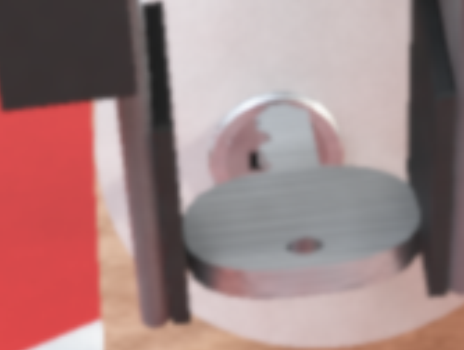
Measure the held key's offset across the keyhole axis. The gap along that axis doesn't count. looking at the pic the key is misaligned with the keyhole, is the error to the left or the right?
to the right

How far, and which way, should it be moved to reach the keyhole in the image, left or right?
1 mm left

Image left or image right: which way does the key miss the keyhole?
Image right

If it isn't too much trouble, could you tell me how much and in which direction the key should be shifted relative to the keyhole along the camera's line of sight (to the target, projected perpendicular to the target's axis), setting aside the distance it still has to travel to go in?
7 mm away from the camera

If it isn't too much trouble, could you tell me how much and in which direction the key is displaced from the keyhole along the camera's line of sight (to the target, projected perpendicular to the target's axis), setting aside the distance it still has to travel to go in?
7 mm toward the camera
